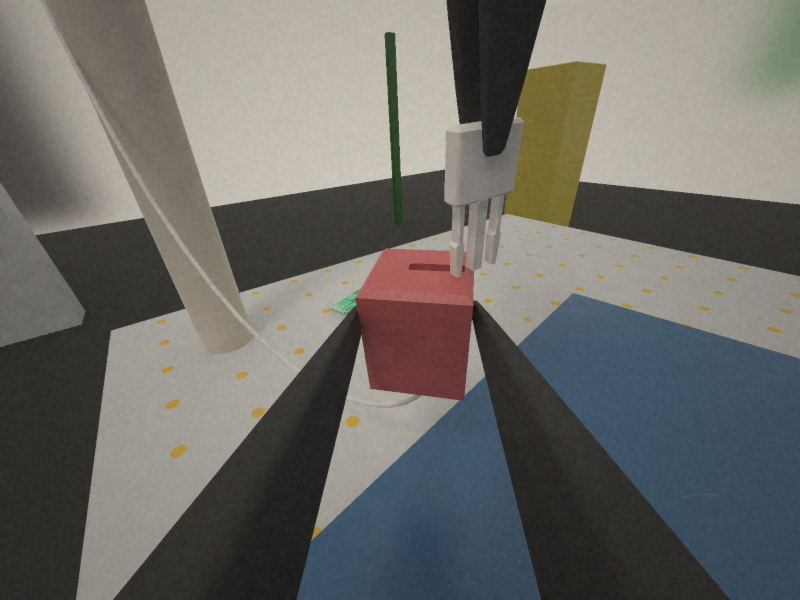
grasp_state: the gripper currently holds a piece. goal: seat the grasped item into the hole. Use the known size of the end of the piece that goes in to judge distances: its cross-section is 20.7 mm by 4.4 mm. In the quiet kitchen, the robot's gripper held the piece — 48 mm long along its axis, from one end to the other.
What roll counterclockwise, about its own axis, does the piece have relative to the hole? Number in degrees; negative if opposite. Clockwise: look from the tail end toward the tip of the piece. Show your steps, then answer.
Across its tip, its midline runs from (453, 275) to (491, 261)
Matched to the hole, that would run from (448, 267) to (498, 269)
So it's rolled about 40° counterclockwise
Answer: 40
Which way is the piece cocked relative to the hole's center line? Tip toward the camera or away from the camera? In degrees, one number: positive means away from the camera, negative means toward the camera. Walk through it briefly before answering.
Tip at (473, 268)
30 mm back along its center line: (480, 187)
If it were straight, that would be at (480, 186)
The difference has a component of 0.9 px toward the camera
At about 0.8 px/mm, that's 0.9 / 0.8 = 1.1 mm
Its tail end leans asin(1.1 / 30) = 2° that way, so its tip points away from the camera
Answer: 2
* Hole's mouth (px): (436, 267)
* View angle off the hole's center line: 62°
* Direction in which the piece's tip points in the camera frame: [0.07, 0.79, 0.60]
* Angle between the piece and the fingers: 0°
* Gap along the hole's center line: 1.1 mm
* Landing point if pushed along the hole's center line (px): (472, 270)
